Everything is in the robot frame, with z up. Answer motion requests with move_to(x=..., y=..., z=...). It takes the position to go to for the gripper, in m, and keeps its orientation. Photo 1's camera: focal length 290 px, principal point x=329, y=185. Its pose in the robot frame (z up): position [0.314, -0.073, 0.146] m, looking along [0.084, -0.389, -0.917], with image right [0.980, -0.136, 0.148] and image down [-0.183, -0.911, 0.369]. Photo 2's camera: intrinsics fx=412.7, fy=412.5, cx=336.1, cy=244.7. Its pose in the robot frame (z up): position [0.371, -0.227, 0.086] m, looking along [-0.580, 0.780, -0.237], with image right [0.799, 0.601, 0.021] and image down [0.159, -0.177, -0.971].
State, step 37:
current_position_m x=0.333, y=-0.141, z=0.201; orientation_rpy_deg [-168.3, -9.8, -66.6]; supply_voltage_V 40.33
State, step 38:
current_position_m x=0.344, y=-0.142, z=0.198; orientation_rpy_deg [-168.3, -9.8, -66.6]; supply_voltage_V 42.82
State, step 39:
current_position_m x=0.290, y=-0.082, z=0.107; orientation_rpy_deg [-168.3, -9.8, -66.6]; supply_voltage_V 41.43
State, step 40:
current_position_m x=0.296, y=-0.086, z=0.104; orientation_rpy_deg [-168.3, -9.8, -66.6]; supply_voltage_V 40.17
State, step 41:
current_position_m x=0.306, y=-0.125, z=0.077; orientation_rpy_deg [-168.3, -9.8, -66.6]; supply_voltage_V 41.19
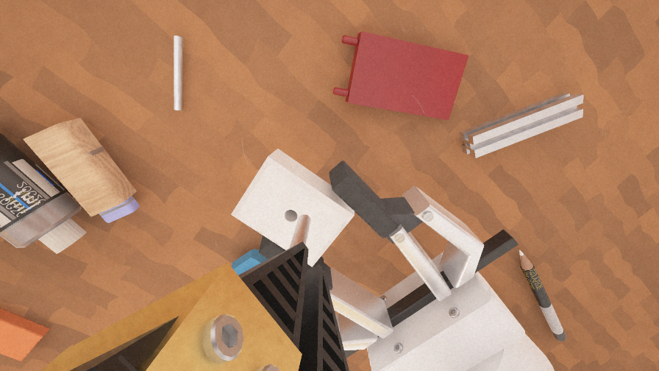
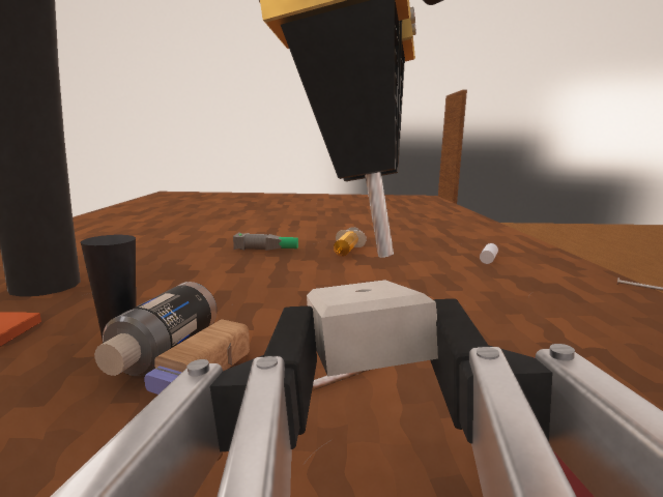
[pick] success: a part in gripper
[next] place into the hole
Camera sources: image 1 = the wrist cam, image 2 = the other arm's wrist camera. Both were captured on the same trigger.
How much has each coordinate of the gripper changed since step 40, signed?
x=0.010, y=-0.039, z=-0.027
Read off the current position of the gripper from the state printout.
x=0.306, y=-0.125, z=0.077
